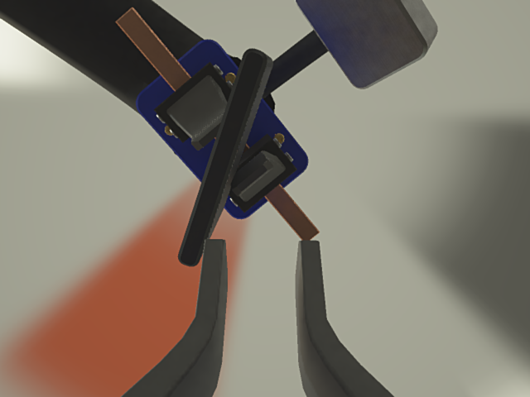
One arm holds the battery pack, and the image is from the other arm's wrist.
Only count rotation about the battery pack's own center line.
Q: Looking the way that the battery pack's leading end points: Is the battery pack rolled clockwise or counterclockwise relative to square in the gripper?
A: clockwise
